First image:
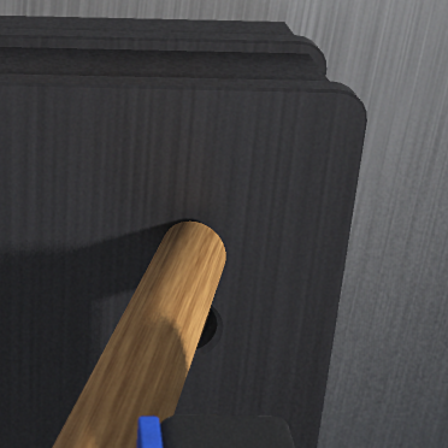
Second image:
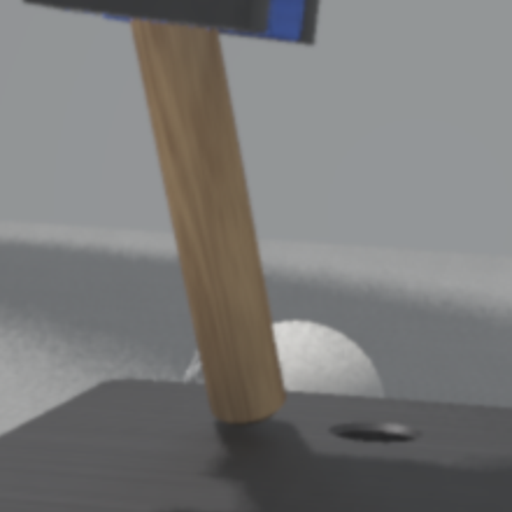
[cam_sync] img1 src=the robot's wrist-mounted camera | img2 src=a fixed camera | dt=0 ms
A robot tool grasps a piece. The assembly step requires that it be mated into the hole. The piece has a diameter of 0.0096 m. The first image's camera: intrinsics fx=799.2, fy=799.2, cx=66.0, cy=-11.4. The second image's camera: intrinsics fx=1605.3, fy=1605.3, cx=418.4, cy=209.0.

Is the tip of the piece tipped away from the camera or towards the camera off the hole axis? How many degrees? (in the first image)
away, 13°
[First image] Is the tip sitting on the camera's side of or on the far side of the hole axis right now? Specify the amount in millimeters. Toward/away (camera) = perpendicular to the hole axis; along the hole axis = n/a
camera's side, 15 mm
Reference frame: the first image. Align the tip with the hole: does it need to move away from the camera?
yes
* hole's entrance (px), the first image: [185, 329]
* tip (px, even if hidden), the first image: [195, 248]
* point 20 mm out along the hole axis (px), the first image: [207, 434]
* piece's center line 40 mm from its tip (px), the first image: [120, 419]
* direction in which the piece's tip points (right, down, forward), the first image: [0.34, -0.14, 0.93]
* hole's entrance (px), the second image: [375, 432]
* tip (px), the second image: [250, 410]
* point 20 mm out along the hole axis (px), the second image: [384, 272]
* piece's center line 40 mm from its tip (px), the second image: [191, 111]
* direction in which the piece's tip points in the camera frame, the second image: [0.13, 0.91, 0.39]
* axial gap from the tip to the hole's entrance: 2 mm
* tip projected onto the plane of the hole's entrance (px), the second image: [249, 422]
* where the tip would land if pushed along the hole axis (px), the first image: [193, 242]
